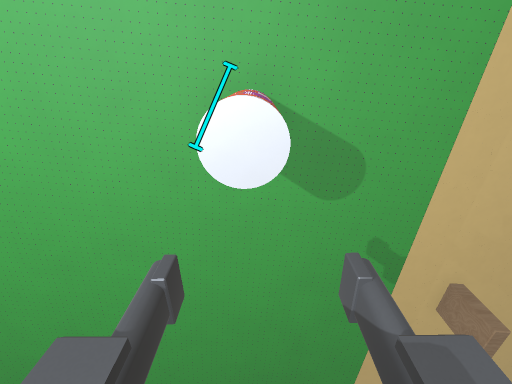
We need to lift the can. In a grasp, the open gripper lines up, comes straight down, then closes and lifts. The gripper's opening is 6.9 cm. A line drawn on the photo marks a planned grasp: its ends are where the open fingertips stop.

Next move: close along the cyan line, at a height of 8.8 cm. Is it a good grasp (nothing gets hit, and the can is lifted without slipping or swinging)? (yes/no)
no
